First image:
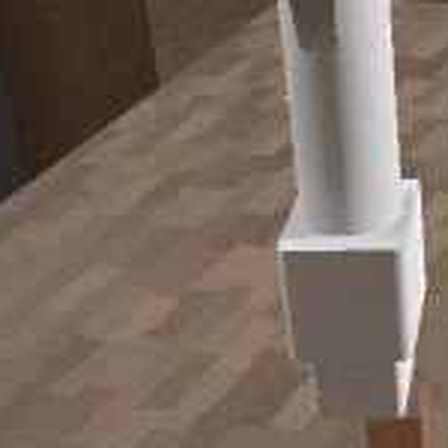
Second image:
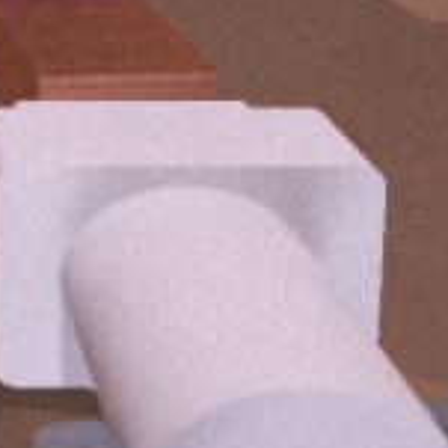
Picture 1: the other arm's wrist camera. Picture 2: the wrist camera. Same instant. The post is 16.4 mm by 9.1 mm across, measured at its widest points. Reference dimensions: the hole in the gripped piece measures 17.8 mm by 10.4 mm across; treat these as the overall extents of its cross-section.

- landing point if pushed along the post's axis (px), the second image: [125, 170]
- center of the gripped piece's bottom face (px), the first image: [366, 389]
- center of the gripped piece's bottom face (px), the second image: [127, 172]
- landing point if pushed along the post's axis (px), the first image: [366, 393]
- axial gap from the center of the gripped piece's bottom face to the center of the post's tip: 0.7 mm
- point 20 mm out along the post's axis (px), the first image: [387, 279]
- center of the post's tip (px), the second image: [126, 120]

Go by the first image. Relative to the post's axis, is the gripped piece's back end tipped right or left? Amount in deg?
right, 1°

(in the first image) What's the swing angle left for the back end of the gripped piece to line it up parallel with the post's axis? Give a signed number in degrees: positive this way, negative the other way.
+1

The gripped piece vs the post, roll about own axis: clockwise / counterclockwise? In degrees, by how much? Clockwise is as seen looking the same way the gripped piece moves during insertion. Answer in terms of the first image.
clockwise, 1°

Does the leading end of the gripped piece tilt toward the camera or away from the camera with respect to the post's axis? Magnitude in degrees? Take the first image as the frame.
toward, 3°

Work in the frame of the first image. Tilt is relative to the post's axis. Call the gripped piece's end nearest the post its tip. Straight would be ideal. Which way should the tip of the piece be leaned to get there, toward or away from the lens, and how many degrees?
Away from the lens, 3°

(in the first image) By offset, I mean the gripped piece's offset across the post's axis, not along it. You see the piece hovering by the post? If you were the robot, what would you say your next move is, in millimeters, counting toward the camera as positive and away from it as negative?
+0.6 mm
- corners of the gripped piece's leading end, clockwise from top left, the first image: [331, 361], [414, 360], [403, 419], [315, 420]
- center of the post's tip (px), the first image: [396, 392]

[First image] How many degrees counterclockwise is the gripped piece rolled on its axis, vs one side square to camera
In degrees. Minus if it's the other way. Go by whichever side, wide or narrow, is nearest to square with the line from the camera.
-8
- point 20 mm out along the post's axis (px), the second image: [175, 183]
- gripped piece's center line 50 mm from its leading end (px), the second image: [236, 376]
